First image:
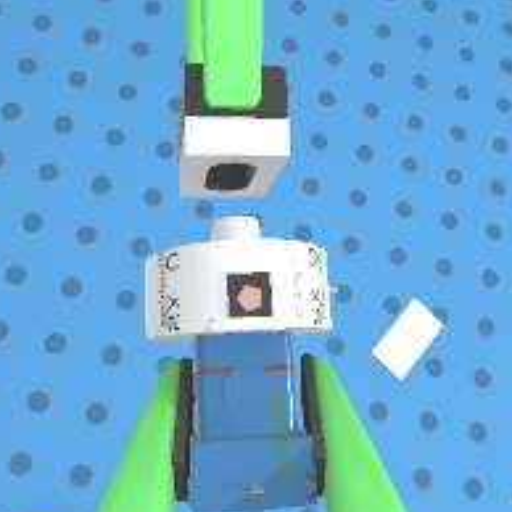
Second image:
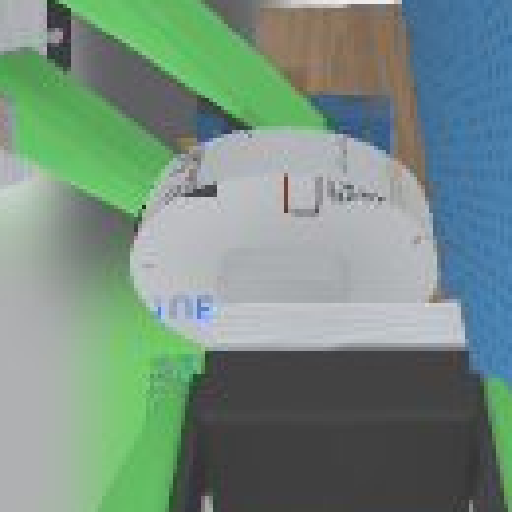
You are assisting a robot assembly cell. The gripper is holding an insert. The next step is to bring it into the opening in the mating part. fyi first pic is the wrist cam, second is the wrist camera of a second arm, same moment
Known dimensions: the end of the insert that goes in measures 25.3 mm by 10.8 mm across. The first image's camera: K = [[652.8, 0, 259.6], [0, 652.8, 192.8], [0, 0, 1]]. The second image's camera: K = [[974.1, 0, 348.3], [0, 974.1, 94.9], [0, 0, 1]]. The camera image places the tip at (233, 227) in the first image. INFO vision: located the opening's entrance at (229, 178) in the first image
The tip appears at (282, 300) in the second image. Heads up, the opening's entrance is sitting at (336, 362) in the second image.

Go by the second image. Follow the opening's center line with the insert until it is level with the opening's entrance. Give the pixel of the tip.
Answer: (278, 360)

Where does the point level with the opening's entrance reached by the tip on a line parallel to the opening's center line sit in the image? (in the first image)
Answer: (231, 167)

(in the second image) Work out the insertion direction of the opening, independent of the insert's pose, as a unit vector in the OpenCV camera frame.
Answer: [0.02, 0.46, -0.89]

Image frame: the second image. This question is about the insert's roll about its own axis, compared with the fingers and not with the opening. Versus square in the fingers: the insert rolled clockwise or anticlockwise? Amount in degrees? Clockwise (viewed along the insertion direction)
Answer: clockwise, 6°

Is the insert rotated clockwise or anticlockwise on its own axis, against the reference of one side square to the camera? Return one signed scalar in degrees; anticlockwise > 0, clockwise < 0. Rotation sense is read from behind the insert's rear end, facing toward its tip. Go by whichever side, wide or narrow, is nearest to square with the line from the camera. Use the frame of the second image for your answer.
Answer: -3

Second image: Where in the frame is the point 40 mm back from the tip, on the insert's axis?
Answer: (291, 183)

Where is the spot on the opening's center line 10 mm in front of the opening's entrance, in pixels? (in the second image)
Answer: (336, 322)

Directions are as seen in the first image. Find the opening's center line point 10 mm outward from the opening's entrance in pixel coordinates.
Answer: (230, 214)

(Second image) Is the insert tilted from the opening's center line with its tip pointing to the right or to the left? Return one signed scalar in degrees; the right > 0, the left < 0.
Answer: 0

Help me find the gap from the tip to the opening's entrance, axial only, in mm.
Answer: 15 mm
